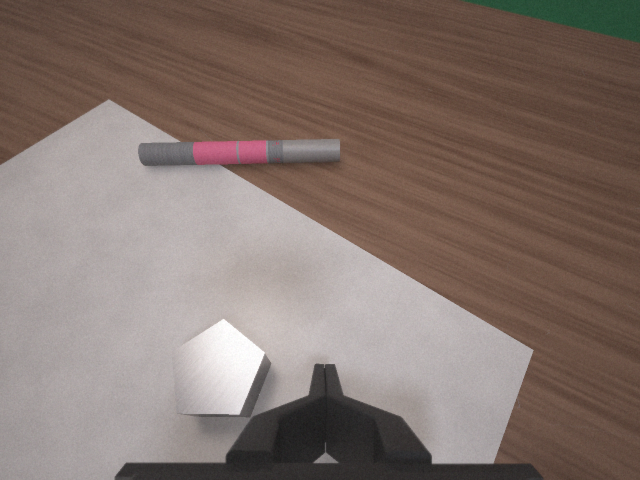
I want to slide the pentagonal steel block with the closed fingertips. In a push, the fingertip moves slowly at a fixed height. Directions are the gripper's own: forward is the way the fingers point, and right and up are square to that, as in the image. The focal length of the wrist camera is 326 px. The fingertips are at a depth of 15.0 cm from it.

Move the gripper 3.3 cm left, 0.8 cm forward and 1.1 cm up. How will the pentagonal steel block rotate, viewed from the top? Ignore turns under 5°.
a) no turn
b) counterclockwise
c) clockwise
b
